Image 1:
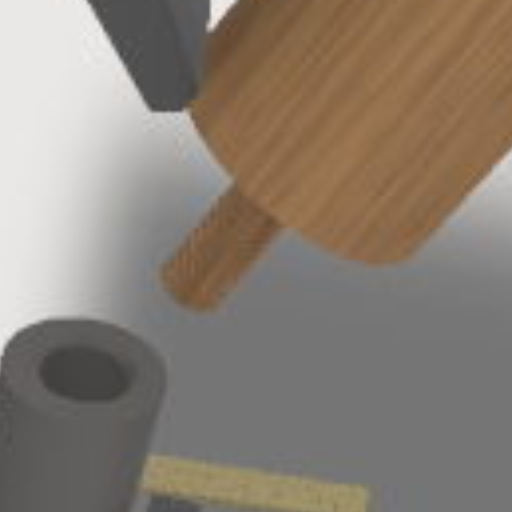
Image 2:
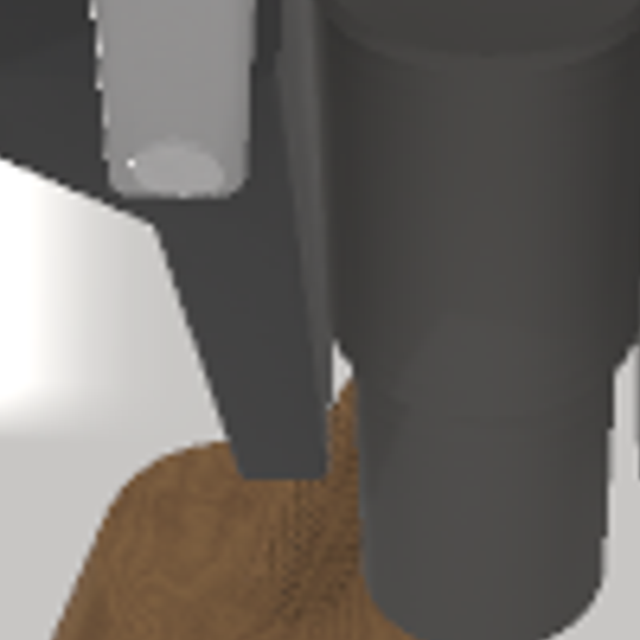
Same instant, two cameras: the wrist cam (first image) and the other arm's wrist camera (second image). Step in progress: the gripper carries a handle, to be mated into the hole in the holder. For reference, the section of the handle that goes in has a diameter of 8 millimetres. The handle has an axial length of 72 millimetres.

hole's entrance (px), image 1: (85, 368)
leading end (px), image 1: (187, 288)
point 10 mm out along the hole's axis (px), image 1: (105, 290)
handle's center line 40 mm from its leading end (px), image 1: (397, 45)
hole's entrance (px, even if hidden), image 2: (483, 559)
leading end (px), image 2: (388, 406)
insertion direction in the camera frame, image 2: [0.03, -0.72, -0.70]
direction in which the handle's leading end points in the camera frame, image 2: [0.40, -0.67, -0.62]
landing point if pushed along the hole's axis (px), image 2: (388, 392)
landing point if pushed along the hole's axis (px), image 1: (184, 298)

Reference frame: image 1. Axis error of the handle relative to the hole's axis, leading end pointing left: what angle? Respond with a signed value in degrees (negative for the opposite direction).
21.8

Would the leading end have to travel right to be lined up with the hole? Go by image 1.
no

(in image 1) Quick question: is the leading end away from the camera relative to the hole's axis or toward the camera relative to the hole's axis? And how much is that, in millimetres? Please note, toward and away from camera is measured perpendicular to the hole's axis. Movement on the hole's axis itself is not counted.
away, 16.7 mm

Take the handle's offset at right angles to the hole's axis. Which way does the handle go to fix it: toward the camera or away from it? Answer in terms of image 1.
Toward the camera, 16.7 mm.

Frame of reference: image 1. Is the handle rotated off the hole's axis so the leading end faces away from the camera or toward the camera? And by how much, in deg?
away, 2.5 degrees

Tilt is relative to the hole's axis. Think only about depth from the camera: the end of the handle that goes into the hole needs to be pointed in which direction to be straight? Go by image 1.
Toward the camera

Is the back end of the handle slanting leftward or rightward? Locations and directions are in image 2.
It slants leftward.

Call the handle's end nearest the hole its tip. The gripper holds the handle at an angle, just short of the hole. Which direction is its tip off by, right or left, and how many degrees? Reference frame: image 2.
Right, 22.0 degrees
